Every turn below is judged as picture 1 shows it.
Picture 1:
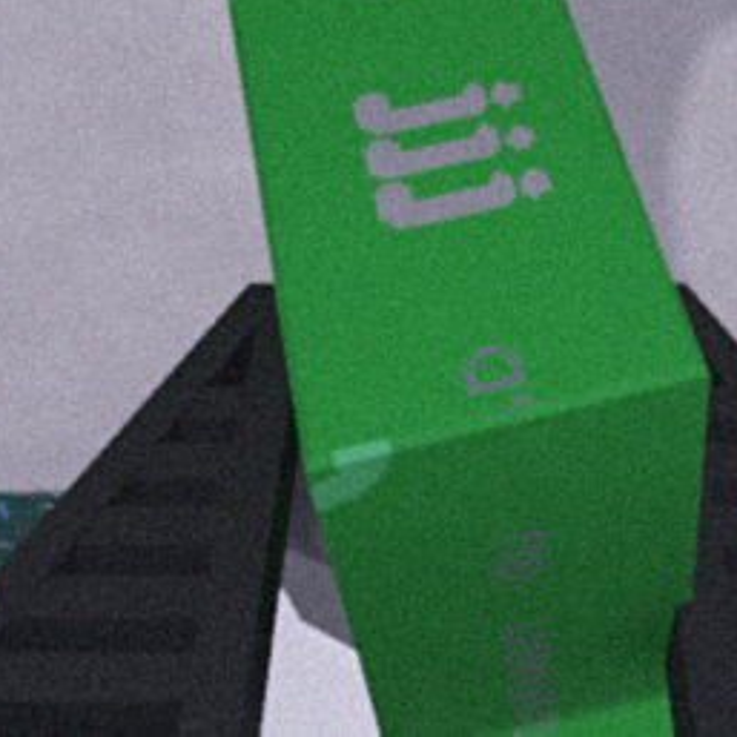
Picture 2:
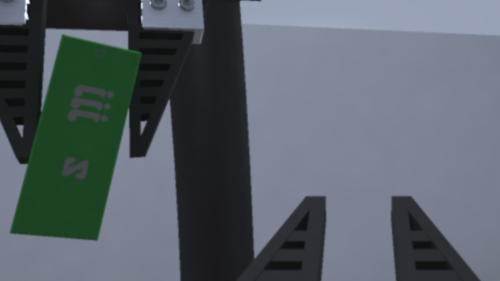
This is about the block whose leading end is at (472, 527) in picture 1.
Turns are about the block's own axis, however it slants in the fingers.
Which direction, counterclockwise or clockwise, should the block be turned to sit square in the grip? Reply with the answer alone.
Clockwise
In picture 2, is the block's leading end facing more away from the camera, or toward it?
Toward
